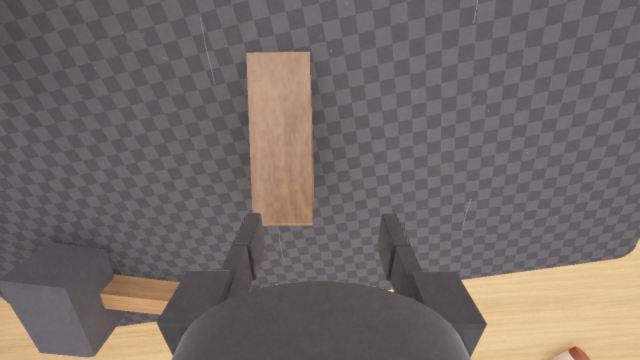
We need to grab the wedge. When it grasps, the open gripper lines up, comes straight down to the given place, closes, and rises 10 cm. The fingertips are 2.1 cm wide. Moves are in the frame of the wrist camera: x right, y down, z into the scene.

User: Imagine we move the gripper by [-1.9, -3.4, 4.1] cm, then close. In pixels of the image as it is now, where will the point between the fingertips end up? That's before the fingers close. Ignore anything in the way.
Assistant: [293, 170]

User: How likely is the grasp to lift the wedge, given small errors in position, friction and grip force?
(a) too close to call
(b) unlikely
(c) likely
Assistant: c
